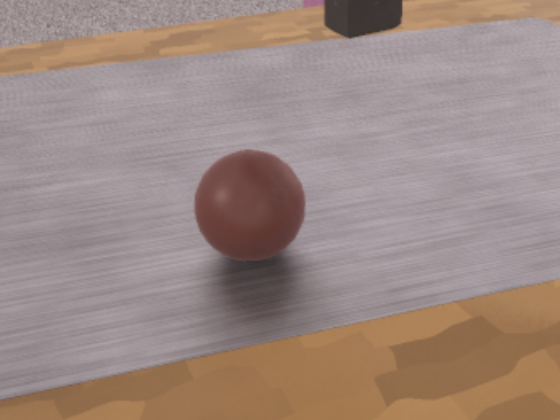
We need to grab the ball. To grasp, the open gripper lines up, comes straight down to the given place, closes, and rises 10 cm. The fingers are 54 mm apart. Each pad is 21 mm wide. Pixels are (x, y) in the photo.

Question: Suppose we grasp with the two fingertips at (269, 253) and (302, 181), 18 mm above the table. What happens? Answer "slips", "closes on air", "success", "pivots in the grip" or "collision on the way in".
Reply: success
